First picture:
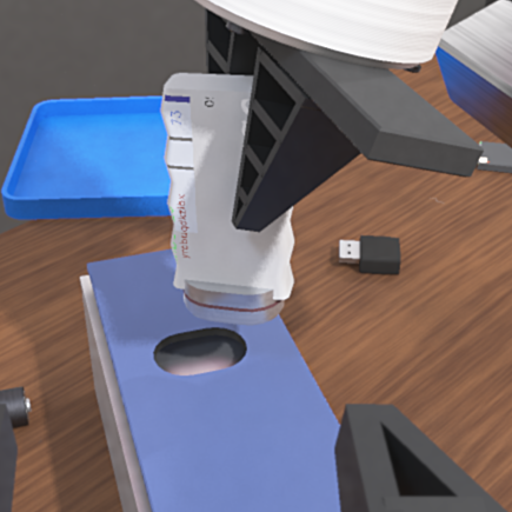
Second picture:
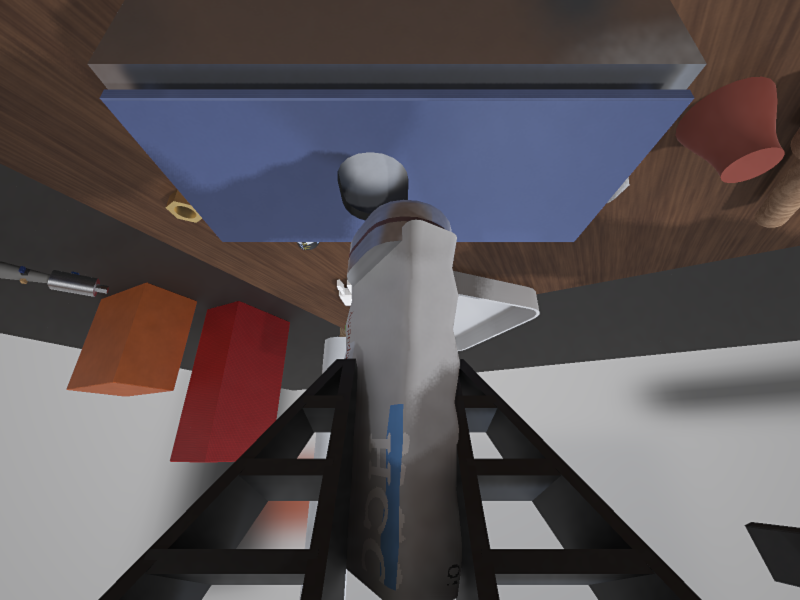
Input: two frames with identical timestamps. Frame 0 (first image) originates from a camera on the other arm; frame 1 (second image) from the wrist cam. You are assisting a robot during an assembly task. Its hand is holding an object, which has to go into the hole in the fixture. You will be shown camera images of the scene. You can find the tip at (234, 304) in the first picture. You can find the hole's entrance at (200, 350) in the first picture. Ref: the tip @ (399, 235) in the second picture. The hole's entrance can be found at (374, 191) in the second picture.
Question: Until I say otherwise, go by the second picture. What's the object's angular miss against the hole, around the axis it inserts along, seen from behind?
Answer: 30 degrees clockwise
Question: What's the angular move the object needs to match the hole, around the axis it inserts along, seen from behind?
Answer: 30 degrees counterclockwise
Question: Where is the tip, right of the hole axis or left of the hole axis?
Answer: Right
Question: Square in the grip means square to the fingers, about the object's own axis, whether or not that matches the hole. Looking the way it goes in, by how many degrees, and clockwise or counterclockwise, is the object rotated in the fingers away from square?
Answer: It's rotated 30° clockwise away from square.
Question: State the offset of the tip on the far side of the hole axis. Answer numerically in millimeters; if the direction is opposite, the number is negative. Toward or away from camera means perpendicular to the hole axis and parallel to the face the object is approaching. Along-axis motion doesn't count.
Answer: -8.8
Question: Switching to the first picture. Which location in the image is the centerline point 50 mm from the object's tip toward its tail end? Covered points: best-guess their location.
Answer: (228, 136)
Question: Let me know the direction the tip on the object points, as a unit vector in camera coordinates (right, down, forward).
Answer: [0.06, 0.85, 0.52]
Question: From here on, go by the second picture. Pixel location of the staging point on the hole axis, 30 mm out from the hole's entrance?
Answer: (370, 287)
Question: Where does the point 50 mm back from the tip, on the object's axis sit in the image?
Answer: (385, 472)
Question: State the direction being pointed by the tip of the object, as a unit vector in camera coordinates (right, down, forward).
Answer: [0.05, -0.92, 0.40]
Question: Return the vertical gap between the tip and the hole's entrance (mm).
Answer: 20.5 mm
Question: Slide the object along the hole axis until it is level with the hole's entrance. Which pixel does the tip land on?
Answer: (399, 169)
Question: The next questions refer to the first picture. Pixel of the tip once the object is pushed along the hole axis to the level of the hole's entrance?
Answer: (234, 360)
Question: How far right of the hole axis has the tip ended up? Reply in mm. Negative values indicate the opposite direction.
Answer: 9.9
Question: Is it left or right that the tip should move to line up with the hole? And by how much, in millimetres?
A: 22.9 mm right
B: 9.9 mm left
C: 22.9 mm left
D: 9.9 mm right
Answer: B
